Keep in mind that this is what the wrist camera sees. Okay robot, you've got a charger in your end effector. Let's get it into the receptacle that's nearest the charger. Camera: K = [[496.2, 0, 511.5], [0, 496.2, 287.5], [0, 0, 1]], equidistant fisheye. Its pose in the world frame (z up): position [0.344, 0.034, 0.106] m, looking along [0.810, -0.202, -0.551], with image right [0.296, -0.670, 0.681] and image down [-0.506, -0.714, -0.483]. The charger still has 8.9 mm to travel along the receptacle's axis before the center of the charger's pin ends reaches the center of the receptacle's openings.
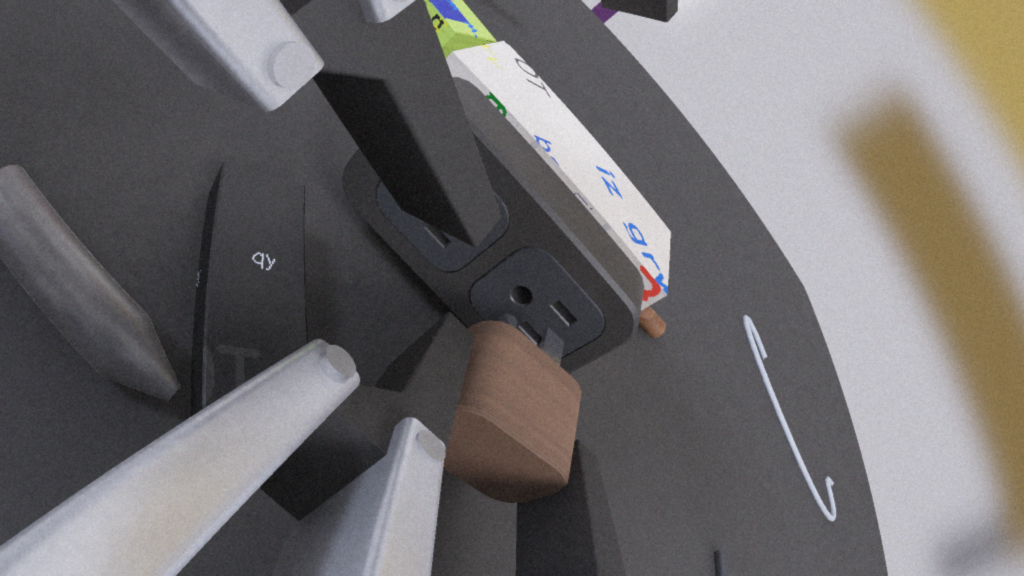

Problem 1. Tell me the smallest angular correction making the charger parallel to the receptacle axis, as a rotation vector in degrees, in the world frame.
[0, -1, -7]
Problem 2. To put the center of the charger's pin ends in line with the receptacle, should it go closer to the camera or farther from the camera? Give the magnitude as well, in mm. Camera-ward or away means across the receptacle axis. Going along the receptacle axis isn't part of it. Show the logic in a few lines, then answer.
Tip at (524, 333), receptacle at (535, 310)
Gap along the axis ≈ 8.9 mm
Pushed straight in, it lands at (532, 315)
Its miss has a component of 5.1 px farther from the camera
Scale that way ≈ 2.85 px/mm
Offset = 5.1 / 2.85 = 1.8 mm
Answer: 1.8 mm closer
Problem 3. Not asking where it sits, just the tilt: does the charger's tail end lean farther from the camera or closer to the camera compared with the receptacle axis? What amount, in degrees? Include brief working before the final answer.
Tip at (524, 333)
30 mm back along its center line: (499, 421)
If it were straight, that would be at (486, 411)
The difference has a component of 4.0 px farther from the camera
At about 2.85 px/mm, that's 4.0 / 2.85 = 1.4 mm
Its tail end leans asin(1.4 / 30) = 3° that way, so its tip points closer to the camera
Answer: 3° farther
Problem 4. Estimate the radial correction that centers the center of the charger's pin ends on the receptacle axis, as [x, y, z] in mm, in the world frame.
[0.0, 0.8, 1.6]
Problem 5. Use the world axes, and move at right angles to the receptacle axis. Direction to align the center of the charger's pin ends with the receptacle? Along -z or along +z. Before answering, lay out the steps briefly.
Move right ≈ 0.0 mm, along [0.00, -0.90, 0.44]
Move farther from the camera ≈ -1.8 mm, along [0.00, -0.44, -0.90]
z: 0.0 × 0.44 + -1.8 × -0.9 = 1.6 mm
Answer: +z
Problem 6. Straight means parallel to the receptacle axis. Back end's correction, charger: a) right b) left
b
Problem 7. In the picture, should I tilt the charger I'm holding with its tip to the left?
No
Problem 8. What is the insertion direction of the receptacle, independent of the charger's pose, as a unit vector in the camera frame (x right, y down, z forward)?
[0.30, -0.51, 0.81]
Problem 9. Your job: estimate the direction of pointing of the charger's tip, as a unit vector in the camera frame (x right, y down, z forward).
[0.20, -0.59, 0.78]
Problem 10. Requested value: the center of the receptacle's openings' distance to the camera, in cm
13.8 cm
